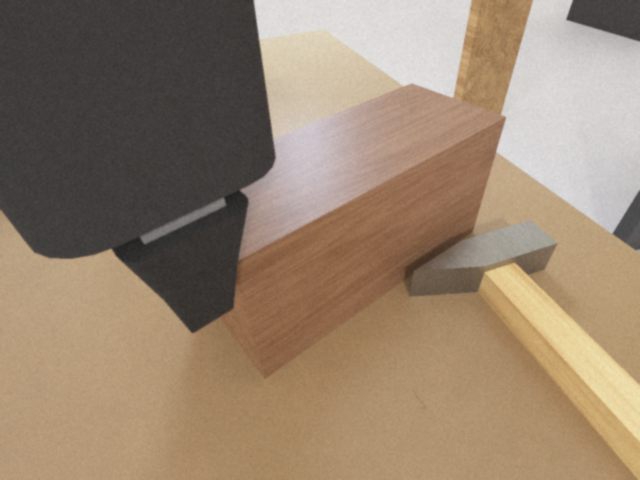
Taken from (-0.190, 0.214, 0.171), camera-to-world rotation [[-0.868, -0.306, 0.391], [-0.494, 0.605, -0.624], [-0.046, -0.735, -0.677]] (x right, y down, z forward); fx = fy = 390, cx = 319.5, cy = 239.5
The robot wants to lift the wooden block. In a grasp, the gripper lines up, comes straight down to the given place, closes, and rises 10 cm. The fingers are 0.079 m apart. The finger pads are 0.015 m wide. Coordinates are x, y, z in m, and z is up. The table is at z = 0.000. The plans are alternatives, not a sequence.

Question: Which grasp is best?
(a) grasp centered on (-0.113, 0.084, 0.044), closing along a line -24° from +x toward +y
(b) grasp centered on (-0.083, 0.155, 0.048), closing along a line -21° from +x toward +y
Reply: (a)

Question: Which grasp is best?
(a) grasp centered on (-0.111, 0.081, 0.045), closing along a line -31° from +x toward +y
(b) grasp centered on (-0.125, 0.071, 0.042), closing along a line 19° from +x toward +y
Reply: (a)

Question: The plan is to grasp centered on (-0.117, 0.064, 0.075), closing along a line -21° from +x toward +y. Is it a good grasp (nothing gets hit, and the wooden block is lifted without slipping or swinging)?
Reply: Yes.
